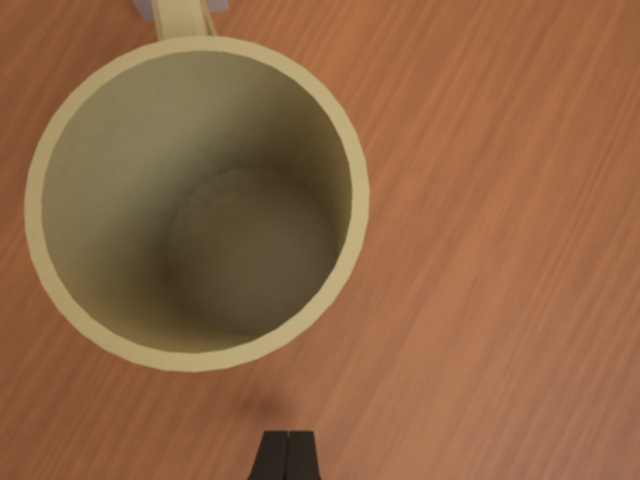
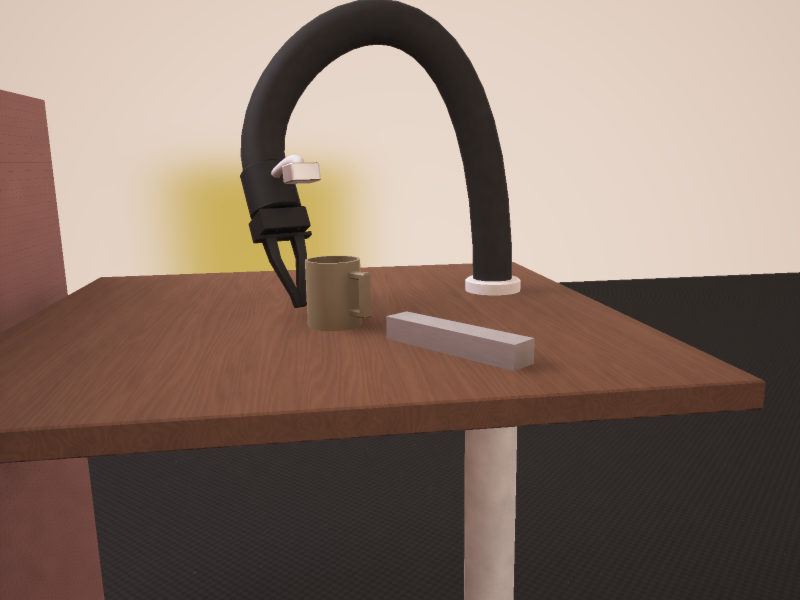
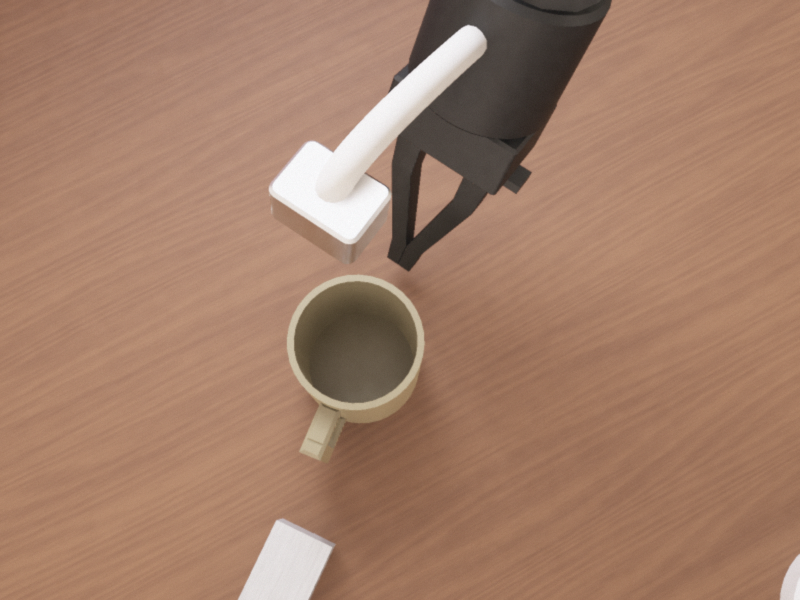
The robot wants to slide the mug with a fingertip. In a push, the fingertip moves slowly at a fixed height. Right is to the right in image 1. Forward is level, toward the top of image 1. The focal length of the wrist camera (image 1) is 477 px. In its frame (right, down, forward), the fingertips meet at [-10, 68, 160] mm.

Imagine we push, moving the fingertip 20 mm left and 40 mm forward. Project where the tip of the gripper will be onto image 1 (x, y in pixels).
[233, 322]

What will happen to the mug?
It slides, and turns clockwise by about 5° (seen from above).

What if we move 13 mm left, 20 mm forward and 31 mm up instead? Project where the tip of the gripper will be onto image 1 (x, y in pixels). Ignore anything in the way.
[237, 398]
